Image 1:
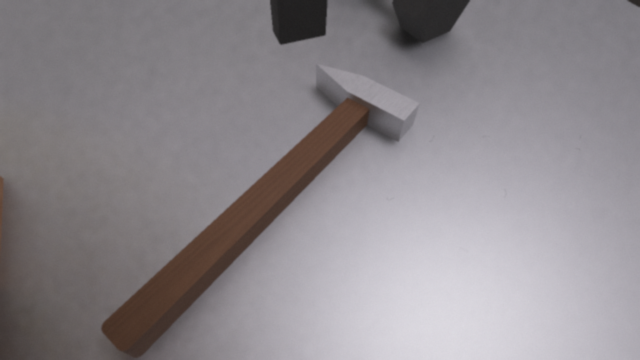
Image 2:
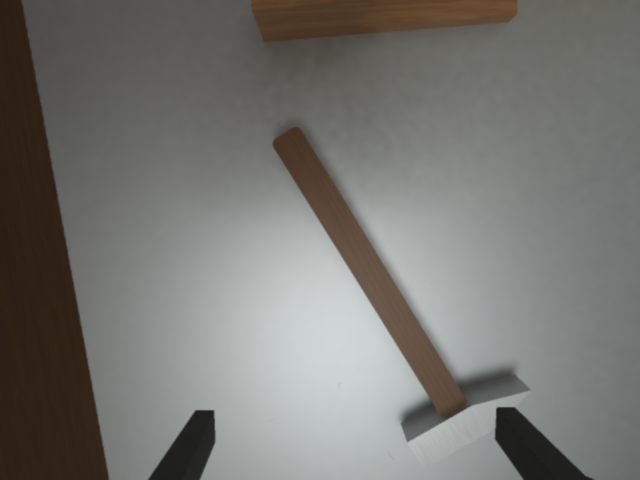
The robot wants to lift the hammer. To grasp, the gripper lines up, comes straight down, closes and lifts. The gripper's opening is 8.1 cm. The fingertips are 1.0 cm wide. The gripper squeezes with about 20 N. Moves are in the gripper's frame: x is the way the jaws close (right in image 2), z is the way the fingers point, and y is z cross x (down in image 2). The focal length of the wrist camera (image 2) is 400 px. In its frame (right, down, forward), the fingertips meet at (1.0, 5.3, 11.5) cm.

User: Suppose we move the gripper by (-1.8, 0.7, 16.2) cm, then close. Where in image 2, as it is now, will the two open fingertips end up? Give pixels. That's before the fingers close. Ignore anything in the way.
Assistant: (249, 298) and (365, 297)

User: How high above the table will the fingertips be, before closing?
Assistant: 1.4 cm

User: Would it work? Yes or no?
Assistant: No

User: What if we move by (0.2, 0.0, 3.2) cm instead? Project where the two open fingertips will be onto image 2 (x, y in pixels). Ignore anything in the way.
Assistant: (242, 375) and (462, 373)

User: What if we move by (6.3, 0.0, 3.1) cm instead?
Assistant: (409, 374) and (630, 372)
